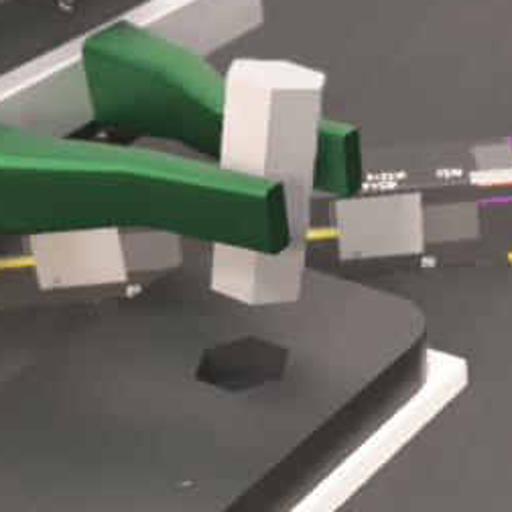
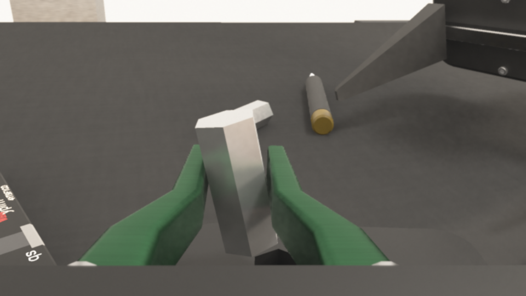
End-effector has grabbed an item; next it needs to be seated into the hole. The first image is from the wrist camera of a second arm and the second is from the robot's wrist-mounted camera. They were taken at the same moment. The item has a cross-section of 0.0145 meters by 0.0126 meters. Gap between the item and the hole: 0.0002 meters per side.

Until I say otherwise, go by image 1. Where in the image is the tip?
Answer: (257,284)
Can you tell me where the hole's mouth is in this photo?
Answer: (242,363)
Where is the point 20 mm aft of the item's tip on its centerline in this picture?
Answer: (269,154)
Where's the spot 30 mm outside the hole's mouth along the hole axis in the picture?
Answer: (214,179)
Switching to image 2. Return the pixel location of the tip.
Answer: (251,240)
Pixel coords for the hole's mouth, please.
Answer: (279,266)
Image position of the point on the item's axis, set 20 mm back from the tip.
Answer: (235,165)
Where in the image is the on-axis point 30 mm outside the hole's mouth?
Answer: (286,161)
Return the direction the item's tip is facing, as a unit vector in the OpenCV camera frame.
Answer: [0.18, 0.93, 0.32]
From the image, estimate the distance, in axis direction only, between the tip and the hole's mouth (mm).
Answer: 9.1
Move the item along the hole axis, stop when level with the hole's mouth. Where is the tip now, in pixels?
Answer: (250,270)
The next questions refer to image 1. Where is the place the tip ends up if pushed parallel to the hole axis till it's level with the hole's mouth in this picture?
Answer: (264,336)
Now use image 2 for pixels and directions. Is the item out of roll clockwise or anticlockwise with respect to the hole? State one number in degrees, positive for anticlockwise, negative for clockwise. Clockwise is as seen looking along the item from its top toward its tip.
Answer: 2
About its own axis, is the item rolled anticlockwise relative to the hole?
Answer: Yes
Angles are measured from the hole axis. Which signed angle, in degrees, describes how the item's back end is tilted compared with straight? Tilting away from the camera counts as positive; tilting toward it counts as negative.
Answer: +4°
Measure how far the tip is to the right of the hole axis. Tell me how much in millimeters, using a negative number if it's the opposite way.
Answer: -7.3
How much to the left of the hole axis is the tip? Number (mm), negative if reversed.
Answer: 7.3
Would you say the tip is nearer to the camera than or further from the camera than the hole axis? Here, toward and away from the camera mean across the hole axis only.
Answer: Nearer
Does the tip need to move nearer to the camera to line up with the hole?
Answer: No
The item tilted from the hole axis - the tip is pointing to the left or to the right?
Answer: Right
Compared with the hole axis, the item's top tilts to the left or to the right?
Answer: Left
